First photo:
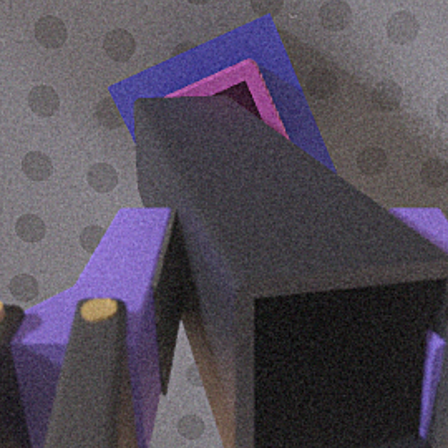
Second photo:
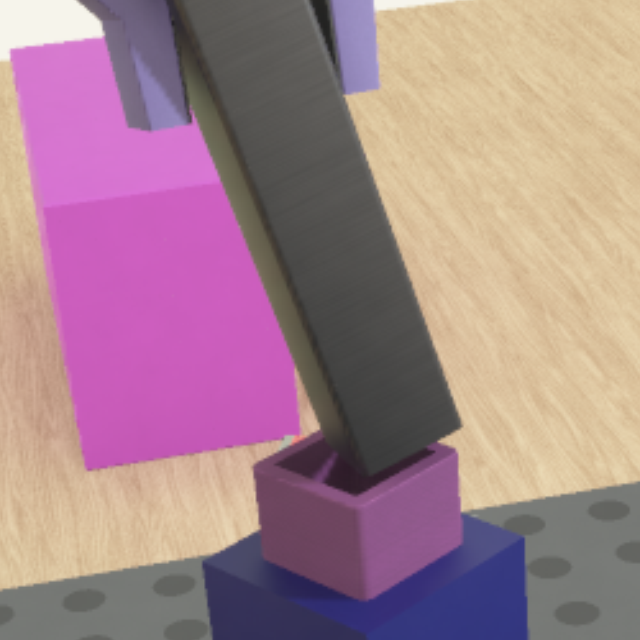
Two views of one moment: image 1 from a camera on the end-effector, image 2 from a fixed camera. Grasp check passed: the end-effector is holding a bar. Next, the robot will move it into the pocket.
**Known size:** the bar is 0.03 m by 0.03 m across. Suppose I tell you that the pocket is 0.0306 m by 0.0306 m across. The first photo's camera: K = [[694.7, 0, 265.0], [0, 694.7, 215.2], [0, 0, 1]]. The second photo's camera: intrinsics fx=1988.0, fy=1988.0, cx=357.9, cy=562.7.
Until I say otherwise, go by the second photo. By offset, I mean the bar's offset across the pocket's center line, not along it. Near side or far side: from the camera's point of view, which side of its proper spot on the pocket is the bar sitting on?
Far side
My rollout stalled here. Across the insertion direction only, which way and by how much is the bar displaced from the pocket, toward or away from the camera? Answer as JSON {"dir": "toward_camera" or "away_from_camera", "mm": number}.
{"dir": "away_from_camera", "mm": 3.3}
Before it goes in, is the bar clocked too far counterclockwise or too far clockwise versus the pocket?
clockwise
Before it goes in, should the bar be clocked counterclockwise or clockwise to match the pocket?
counterclockwise
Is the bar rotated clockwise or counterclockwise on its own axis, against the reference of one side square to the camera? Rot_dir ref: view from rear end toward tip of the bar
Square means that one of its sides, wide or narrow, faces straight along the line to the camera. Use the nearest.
counterclockwise
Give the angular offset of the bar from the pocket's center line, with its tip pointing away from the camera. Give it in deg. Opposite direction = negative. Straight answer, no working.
+2
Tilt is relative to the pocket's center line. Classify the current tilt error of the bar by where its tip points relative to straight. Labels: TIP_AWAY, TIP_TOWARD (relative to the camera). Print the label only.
TIP_AWAY
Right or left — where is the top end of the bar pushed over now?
It is pushed over to the left.
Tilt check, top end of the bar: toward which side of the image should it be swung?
Right
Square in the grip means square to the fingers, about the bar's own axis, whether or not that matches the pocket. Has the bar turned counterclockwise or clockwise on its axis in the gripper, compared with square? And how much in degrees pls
clockwise, 1 degree
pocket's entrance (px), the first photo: [220, 144]
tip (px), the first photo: [184, 145]
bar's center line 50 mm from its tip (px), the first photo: [215, 188]
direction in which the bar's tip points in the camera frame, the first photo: [-0.26, -0.31, 0.92]
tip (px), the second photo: [393, 433]
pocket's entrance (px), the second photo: [354, 458]
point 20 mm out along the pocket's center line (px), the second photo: [348, 389]
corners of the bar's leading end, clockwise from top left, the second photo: [323, 440], [419, 390], [465, 426], [364, 479]
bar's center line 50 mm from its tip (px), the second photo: [330, 268]
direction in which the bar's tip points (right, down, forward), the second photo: [0.33, 0.80, 0.51]
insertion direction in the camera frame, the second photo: [0.08, 0.86, 0.50]
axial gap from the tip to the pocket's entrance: 4.7 mm
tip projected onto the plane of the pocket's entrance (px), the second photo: [394, 449]
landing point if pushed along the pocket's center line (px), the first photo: [185, 142]
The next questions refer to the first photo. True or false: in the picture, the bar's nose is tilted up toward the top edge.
True
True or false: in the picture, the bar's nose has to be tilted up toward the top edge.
False
